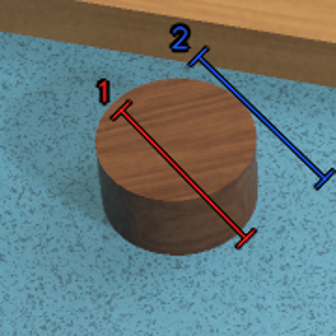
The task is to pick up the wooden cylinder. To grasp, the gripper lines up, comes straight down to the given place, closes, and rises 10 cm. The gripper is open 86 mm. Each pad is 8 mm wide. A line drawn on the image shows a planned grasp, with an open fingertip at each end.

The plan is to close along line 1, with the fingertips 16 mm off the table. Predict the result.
It's held firmly, and lifts cleanly.
